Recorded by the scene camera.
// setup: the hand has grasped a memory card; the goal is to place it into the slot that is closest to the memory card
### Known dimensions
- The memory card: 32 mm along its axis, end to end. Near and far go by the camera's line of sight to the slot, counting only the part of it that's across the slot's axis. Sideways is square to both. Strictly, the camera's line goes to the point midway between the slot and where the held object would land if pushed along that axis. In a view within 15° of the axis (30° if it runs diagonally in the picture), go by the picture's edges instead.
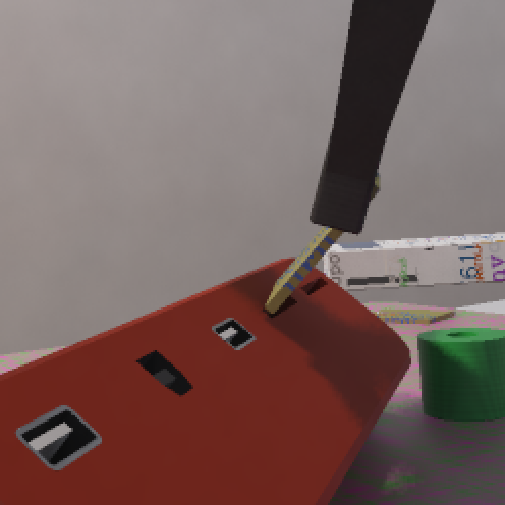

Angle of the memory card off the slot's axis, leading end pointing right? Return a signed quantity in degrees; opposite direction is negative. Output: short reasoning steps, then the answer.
Leading end at (274, 297)
30 mm back along its center line: (369, 186)
If it were straight, that would be at (364, 182)
The difference has a component of 6.6 px right
At about 5.11 px/mm, that's 6.6 / 5.11 = 1.3 mm
Its rear end leans asin(1.3 / 30) = 2° that way, so its leading end points left
Final answer: -2
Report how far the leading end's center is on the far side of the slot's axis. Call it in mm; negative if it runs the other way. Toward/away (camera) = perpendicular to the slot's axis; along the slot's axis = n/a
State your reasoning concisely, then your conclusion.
Leading end at (274, 297), slot at (280, 305)
Gap along the axis ≈ 1.8 mm
Pushed straight in, it lands at (269, 304)
Its miss has a component of 5.9 px toward the camera
Scale that way ≈ 1.2 px/mm
Offset = 5.9 / 1.2 = 4.9 mm
Final answer: -4.9
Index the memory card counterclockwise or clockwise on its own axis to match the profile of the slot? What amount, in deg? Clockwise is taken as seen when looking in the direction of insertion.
9° clockwise
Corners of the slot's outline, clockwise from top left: (261, 309), (288, 294), (298, 302), (271, 318)
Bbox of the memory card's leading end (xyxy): [264, 281, 283, 314]
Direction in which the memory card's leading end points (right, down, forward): [-0.60, 0.77, 0.22]
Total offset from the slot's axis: 5.3 mm
